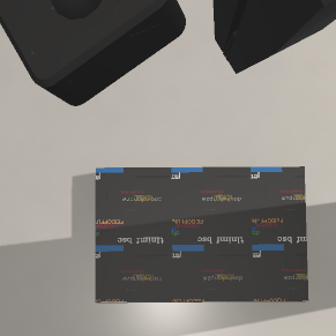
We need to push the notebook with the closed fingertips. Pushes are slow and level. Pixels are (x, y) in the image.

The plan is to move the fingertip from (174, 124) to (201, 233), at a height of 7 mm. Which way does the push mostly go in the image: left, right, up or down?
down

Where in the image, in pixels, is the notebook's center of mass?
(200, 235)

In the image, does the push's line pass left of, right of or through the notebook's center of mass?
Through it

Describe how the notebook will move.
It slides along with almost no turn.
